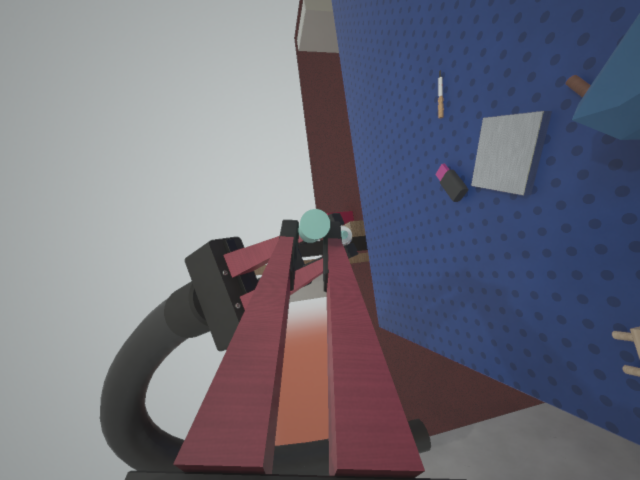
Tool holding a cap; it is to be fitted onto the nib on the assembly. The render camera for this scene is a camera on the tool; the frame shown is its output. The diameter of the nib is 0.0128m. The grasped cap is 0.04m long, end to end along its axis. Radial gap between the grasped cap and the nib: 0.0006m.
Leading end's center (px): (310, 230)
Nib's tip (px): (345, 233)
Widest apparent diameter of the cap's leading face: 24 px
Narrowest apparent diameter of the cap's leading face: 23 px
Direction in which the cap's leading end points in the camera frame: [-0.08, 0.06, 0.99]
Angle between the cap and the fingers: 43.9°
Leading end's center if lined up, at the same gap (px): (346, 233)
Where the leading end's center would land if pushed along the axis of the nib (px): (310, 231)
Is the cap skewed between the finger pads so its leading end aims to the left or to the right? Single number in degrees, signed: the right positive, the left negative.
-3.9
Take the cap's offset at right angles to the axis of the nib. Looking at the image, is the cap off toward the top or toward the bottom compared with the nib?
It's off toward the top of the image.
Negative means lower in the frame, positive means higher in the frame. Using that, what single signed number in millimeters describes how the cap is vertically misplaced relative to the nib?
+1.5 mm
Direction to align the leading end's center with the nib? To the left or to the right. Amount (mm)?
24.2 mm right
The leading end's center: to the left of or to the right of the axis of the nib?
Left
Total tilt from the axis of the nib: 3.9°
